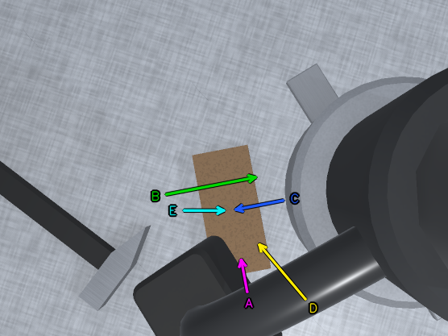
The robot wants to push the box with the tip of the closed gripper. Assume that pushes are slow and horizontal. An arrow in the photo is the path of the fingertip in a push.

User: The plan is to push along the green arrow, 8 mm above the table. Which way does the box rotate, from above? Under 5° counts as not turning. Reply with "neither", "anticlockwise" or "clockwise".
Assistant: clockwise
